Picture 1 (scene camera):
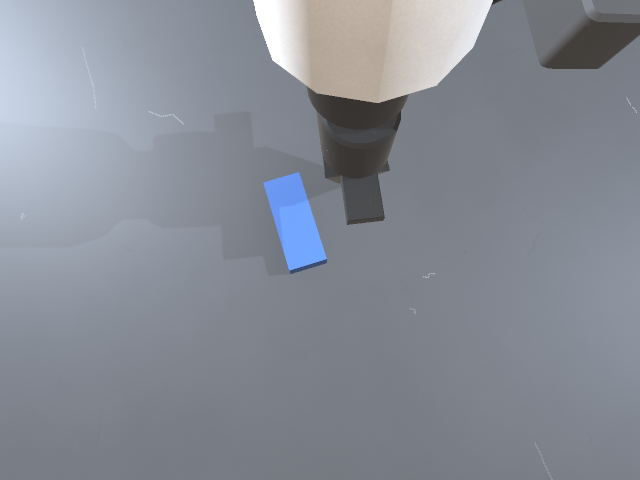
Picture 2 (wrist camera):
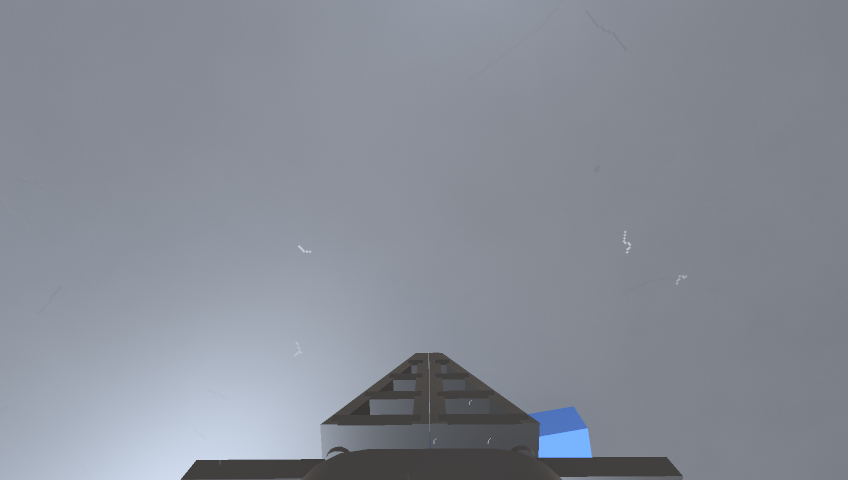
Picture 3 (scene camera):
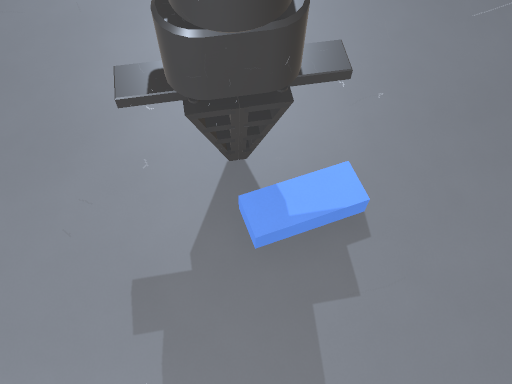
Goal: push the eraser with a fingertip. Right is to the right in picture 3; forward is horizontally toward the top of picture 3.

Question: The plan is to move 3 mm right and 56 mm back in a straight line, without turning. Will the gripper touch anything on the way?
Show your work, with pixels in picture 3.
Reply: Path of the gripper's tip: (236, 150) to (241, 254)
Height above the table: 6 mm to 6 mm
After 22 mm, a finger hits the eraser at (251, 192).
Answer: Yes
